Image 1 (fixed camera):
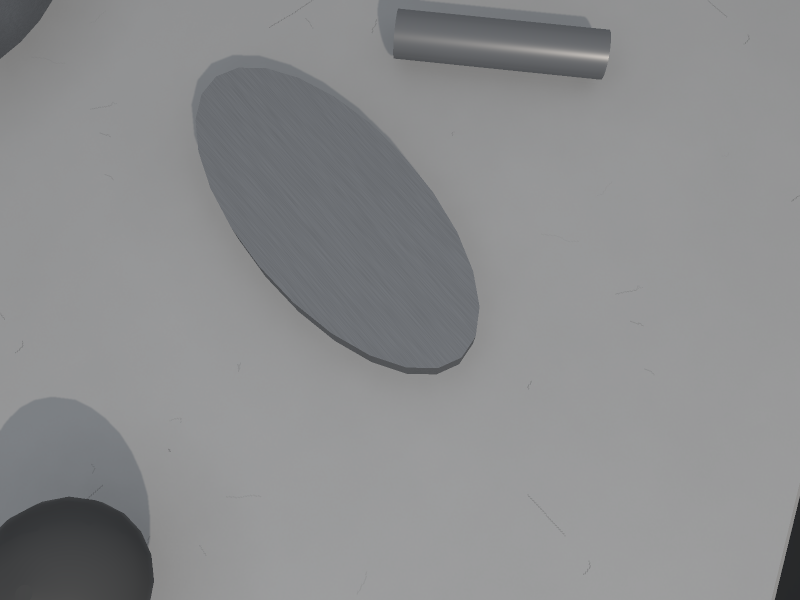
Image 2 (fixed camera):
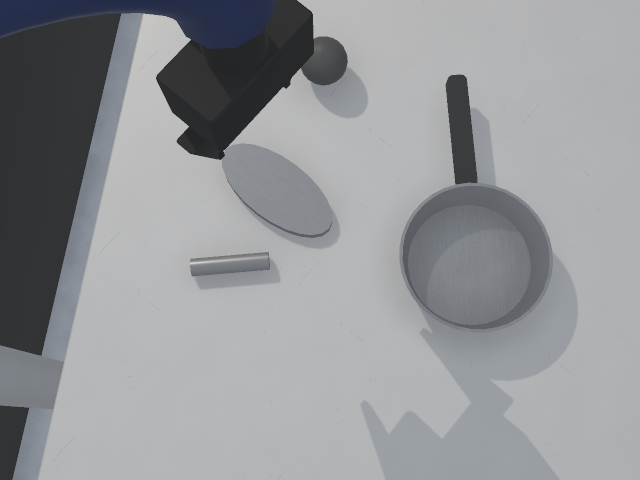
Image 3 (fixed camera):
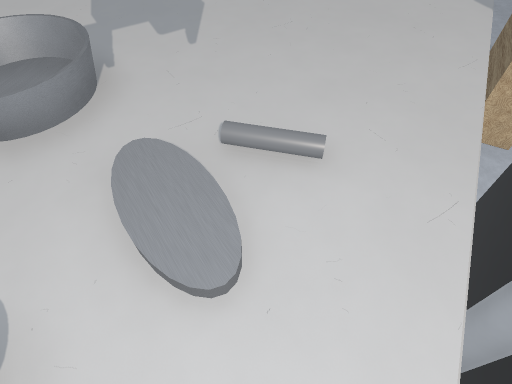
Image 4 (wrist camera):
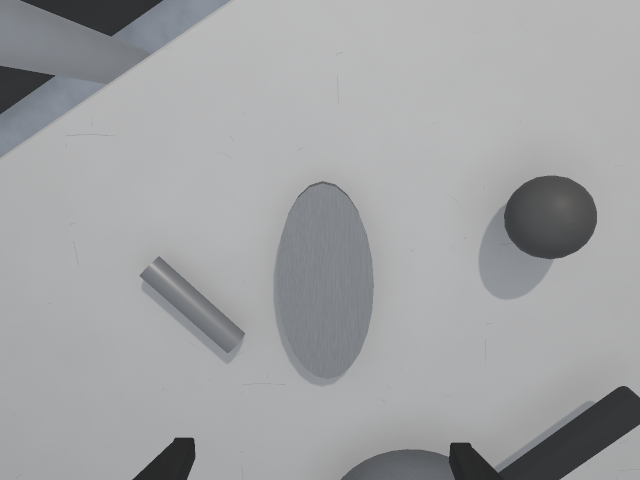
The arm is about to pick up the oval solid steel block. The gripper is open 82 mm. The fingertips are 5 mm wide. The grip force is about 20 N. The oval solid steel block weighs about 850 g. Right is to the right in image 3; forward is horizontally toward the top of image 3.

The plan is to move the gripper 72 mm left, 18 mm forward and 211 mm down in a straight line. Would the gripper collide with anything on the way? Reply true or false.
true
